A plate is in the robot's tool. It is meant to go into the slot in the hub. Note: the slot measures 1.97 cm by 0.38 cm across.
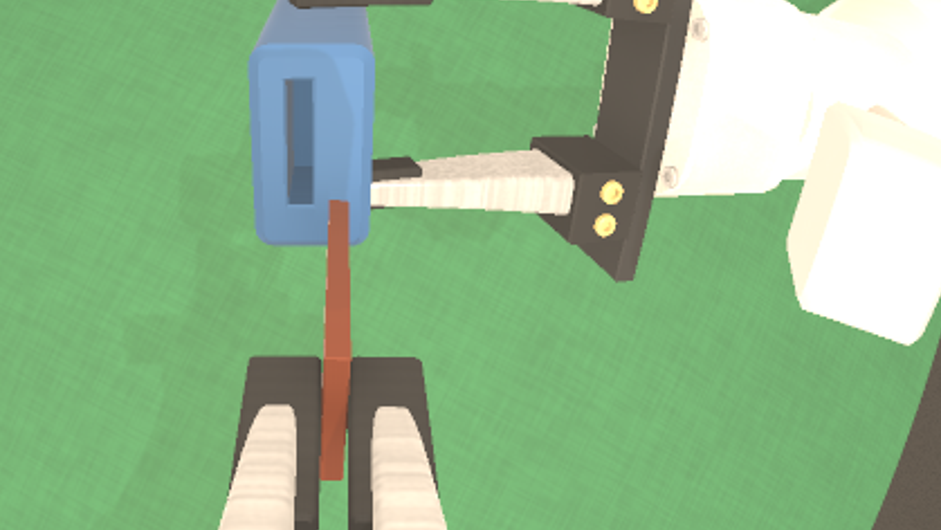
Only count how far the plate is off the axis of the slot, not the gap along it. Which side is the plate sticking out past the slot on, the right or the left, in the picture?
right
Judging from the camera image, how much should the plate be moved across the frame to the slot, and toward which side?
6.6 mm toward the left
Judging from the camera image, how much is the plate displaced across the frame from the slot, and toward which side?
6.6 mm toward the right
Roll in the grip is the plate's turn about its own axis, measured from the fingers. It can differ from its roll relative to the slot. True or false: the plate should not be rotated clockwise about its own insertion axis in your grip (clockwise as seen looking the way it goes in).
True
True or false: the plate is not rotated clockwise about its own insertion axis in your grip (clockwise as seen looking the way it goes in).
False
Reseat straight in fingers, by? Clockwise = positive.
-2°
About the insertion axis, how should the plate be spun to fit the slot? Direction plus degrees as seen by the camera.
CCW 2°
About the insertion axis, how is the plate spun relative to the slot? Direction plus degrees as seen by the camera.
CW 2°
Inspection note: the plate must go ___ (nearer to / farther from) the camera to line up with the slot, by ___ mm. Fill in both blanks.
Nearer to, 17.8 mm
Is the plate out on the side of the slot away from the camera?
Yes
